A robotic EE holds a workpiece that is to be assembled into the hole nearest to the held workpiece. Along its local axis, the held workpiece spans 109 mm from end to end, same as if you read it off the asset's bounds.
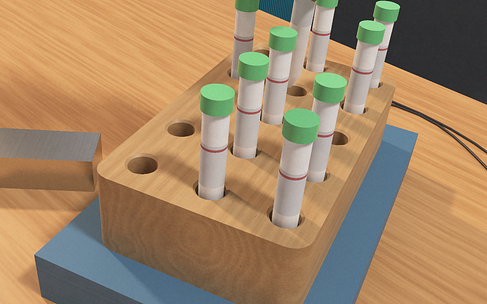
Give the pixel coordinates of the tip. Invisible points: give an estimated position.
(289, 86)
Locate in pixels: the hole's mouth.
(295, 89)
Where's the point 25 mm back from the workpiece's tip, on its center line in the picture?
(294, 57)
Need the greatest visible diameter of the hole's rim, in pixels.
24
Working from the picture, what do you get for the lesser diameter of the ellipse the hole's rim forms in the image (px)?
11
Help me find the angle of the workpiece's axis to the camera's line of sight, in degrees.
53.0
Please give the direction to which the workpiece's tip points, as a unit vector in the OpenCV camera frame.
[-0.10, 0.71, 0.70]
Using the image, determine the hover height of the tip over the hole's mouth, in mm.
2.0
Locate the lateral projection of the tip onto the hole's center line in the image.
(295, 87)
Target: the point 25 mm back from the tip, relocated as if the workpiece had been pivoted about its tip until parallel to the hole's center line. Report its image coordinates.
(293, 54)
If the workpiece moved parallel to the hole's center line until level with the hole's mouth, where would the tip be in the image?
(288, 88)
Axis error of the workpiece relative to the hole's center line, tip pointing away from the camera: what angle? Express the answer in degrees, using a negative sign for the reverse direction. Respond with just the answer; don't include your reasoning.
9.1
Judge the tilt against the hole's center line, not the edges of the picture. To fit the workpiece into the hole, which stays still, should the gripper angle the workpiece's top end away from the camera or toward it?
Angle the top end 9.1 degrees away from the camera.
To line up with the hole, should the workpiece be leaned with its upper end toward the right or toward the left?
Its upper end should be leaned toward the left.
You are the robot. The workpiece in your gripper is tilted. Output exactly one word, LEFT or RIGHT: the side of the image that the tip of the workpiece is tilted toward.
LEFT
